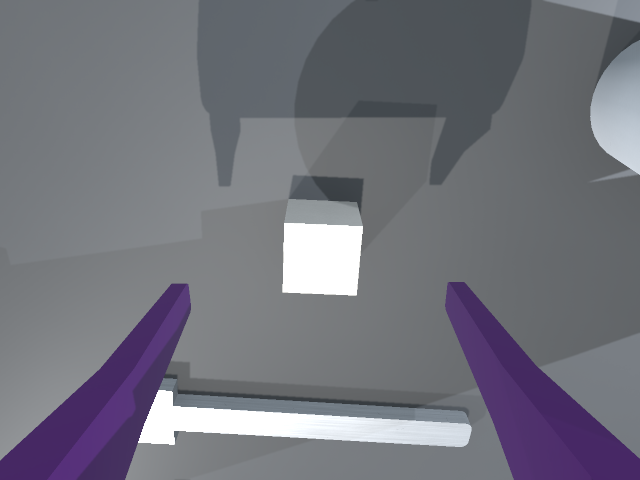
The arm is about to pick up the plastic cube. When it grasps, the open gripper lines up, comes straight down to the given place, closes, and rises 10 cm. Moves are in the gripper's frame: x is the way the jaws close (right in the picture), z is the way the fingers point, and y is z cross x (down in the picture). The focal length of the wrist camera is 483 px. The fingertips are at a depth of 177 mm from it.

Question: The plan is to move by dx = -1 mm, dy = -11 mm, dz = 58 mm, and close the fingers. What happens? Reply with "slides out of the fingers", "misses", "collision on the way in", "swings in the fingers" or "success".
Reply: success

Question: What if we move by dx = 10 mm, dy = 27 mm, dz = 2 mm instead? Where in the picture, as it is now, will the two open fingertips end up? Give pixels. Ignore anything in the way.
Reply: (224, 355) and (464, 353)

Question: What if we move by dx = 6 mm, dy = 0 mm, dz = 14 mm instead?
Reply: (215, 277) and (453, 276)

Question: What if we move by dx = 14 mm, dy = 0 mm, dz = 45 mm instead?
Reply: (245, 247) and (453, 245)

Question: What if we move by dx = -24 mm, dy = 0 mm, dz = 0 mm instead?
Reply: (124, 296) and (381, 294)

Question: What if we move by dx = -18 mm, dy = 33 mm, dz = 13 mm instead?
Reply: (162, 351) and (387, 349)

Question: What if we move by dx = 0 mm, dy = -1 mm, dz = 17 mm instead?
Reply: (200, 273) and (435, 272)

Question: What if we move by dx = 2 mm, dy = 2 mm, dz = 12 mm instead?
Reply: (203, 285) and (443, 284)

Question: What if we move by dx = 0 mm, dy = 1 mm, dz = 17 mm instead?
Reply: (200, 276) and (435, 275)
